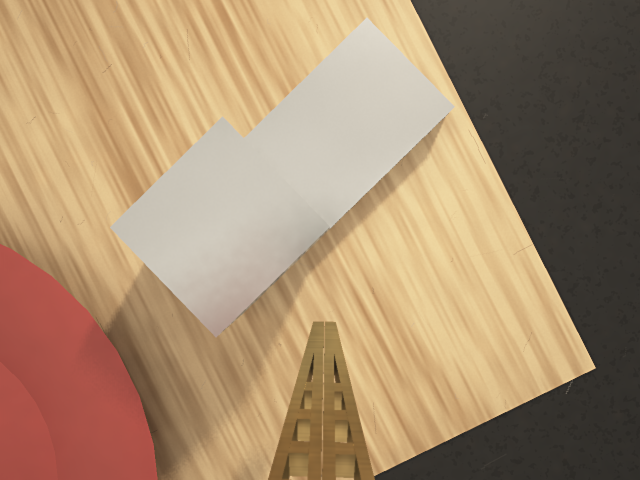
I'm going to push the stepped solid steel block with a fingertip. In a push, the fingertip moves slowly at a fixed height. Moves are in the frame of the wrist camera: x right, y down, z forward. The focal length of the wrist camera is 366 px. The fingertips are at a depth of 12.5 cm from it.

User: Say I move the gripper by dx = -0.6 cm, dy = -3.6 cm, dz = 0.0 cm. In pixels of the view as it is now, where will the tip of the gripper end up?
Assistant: (306, 223)

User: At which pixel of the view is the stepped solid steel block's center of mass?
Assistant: (267, 198)

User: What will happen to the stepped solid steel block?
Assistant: It slides, and turns counterclockwise by about 10° (seen from above).
